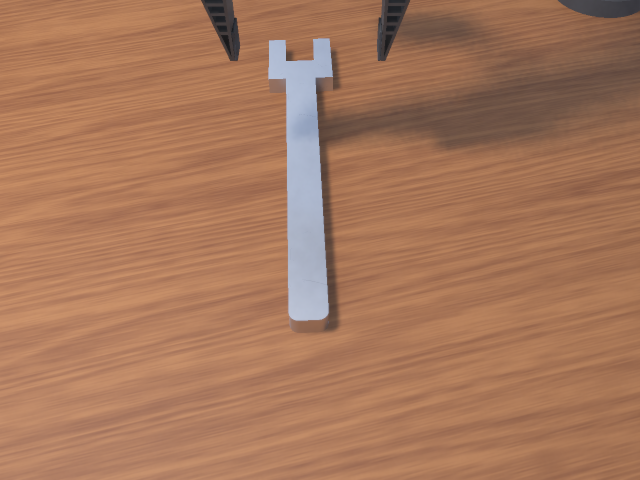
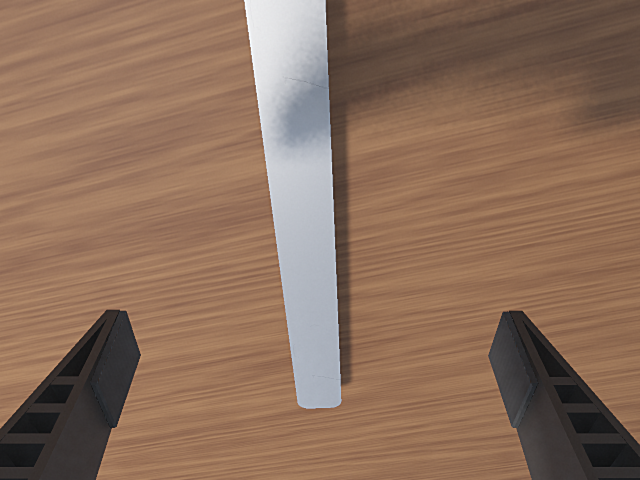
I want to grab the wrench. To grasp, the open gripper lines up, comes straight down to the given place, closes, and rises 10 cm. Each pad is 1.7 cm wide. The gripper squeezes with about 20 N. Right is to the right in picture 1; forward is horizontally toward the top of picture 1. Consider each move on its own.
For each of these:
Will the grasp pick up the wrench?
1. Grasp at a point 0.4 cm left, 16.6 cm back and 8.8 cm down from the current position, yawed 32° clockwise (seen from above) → No.
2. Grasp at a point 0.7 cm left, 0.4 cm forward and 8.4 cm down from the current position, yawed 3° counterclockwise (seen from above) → Yes.
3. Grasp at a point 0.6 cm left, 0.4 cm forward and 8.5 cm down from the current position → Yes.
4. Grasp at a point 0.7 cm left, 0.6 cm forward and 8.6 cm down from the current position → Yes.
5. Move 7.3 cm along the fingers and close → No.
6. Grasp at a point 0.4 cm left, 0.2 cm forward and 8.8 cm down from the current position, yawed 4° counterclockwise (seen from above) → Yes.
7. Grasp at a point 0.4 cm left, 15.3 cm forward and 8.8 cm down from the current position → No.
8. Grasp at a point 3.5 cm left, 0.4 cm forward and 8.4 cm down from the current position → Yes.
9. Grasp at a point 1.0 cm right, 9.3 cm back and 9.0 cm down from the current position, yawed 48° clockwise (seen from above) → No.
